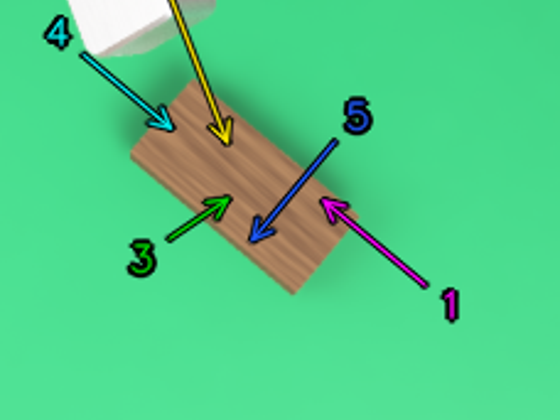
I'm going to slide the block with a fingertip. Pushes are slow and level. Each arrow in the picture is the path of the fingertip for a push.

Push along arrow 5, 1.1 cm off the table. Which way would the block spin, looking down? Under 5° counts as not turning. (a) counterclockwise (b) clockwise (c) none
b
